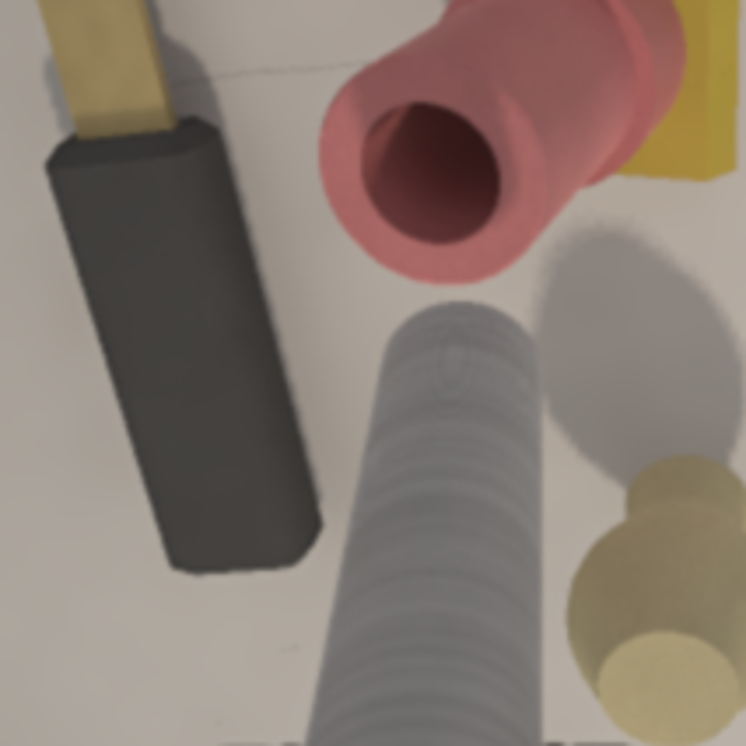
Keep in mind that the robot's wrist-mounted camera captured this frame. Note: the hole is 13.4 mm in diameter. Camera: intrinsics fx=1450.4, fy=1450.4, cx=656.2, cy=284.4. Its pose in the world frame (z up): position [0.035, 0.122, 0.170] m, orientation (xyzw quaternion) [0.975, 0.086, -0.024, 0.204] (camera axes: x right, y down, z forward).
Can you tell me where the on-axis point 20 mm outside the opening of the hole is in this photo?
(332, 257)
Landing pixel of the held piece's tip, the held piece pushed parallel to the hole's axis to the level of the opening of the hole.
(515, 303)
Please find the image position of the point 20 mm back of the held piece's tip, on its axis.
(448, 507)
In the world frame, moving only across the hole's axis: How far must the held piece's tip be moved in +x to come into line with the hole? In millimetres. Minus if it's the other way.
-9.2
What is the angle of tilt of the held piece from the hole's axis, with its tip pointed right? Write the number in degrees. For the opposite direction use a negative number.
-18
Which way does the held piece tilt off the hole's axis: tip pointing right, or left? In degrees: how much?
18 degrees left
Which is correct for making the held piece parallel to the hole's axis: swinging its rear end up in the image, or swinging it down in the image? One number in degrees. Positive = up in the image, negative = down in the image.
+3
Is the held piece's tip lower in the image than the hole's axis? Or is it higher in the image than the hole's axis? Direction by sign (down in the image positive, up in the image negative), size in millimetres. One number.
+11.7
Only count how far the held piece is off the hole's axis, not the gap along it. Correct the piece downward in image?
No
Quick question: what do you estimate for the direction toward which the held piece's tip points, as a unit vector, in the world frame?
[-0.16, 0.03, -0.99]
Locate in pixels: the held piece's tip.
(462, 368)
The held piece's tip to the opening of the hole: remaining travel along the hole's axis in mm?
13.6 mm
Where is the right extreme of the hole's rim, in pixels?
(501, 180)
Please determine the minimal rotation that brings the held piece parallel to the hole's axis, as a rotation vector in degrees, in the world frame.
[0, -18, 0]
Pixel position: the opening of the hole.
(429, 174)
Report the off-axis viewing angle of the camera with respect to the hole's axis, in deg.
29
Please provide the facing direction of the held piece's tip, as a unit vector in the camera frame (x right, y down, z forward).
[-0.07, -0.44, 0.89]
